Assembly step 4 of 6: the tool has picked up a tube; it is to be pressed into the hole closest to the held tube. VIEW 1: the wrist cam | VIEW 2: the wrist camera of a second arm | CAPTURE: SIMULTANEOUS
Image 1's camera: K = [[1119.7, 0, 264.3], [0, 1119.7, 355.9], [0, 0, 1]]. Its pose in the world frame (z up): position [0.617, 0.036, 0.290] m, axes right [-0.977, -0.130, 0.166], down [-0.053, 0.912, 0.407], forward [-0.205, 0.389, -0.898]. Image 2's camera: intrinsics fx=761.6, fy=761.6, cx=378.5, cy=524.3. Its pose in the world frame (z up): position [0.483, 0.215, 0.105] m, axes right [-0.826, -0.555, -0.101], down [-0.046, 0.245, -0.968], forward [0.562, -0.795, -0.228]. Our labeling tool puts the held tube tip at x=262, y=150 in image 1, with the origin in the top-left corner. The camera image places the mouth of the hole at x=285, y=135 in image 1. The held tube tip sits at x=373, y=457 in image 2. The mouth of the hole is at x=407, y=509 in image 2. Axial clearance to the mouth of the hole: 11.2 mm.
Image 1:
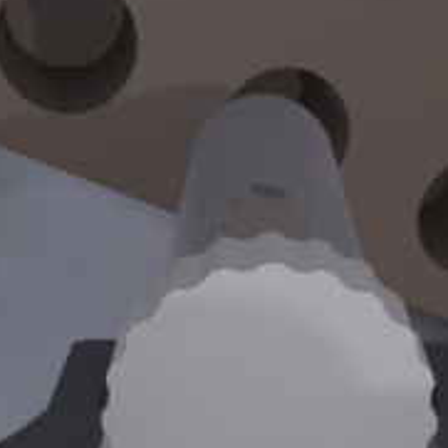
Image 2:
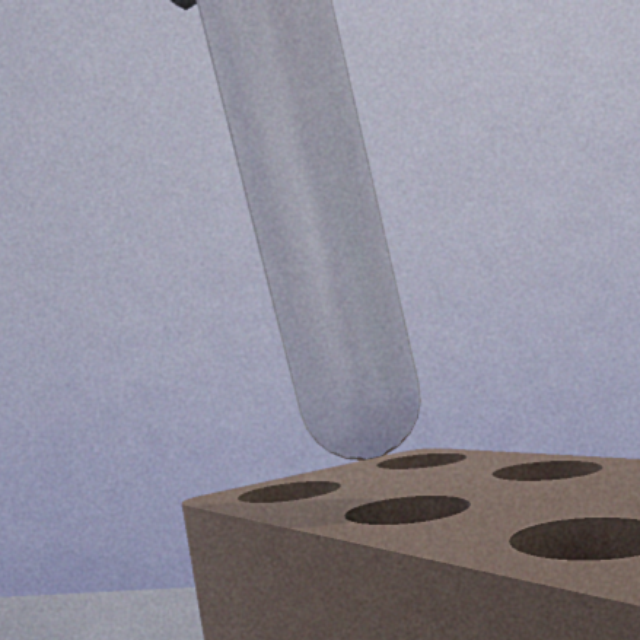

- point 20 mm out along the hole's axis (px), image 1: x=304, y=159
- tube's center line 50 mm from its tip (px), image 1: x=264, y=226
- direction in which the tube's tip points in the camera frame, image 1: [-0.01, -0.40, 0.92]
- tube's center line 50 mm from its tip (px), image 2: x=316, y=217
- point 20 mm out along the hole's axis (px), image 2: x=398, y=414
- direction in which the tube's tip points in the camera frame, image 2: [0.23, 0.96, 0.14]
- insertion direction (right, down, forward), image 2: [0.10, 0.97, 0.23]
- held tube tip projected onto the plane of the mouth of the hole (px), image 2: x=379, y=509
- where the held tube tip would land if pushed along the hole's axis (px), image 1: x=252, y=137
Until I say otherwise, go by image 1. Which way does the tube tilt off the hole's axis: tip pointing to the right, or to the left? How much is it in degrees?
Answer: right, 9°
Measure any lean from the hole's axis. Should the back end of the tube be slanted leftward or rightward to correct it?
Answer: It should be slanted rightward.
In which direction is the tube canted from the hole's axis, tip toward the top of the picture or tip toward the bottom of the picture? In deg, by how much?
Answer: down, 1°
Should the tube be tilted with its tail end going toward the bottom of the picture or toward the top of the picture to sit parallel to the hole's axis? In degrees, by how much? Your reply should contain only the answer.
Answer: down, 1°
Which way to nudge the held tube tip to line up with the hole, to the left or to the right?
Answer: right
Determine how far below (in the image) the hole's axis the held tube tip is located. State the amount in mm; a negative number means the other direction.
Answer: 0.2
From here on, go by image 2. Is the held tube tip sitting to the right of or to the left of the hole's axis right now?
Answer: left
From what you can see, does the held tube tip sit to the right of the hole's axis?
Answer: no
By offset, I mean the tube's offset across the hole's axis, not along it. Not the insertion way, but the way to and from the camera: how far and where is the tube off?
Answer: 2.7 mm too far from the camera
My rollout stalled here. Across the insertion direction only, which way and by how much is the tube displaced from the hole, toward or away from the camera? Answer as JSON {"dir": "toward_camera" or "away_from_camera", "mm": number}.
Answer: {"dir": "away_from_camera", "mm": 2.7}
